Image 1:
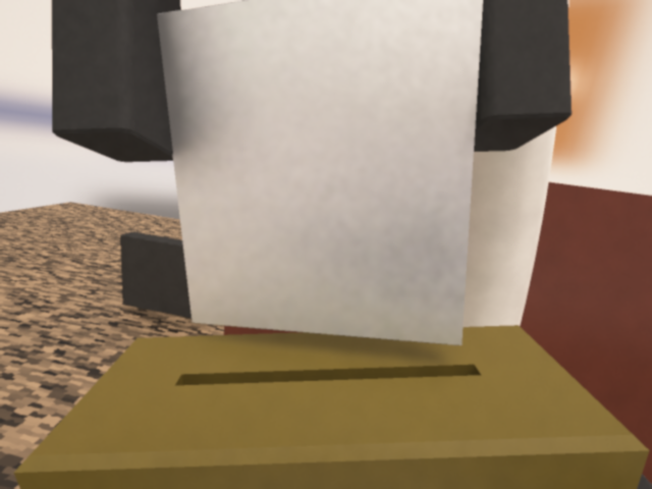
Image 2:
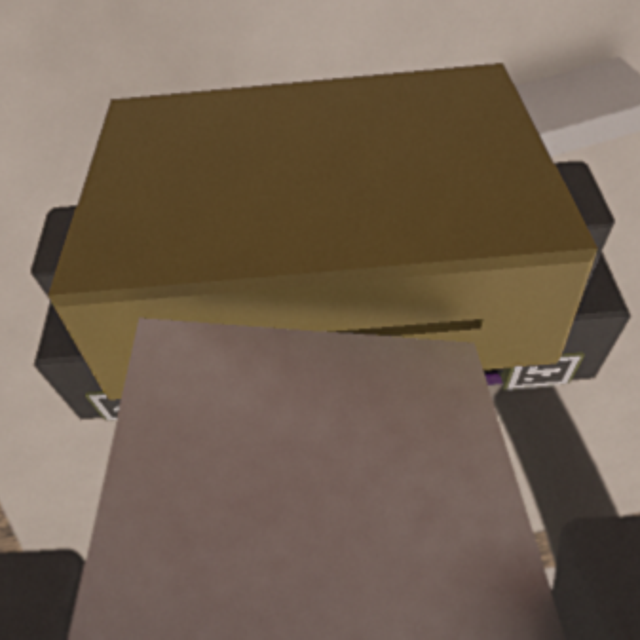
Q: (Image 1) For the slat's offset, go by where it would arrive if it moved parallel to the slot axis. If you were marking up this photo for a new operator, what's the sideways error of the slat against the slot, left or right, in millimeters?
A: Left, 2 mm
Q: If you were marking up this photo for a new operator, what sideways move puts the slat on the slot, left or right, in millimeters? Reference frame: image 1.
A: Right, 2 mm
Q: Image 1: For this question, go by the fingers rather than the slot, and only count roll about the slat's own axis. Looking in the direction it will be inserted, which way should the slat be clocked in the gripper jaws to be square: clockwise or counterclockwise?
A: Counterclockwise
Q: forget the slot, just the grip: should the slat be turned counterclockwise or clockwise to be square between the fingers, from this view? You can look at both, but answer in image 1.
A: counterclockwise
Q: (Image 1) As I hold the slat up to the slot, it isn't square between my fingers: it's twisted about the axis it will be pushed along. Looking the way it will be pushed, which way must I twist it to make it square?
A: Counterclockwise
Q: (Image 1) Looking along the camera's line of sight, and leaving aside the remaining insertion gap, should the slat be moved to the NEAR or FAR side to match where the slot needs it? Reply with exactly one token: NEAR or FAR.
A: NEAR
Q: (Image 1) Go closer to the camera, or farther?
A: Closer.
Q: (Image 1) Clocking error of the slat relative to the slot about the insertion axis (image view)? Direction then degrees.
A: CW 14 deg
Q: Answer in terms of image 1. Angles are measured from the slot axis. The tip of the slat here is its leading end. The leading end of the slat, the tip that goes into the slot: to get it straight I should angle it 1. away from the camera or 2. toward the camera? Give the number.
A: 1
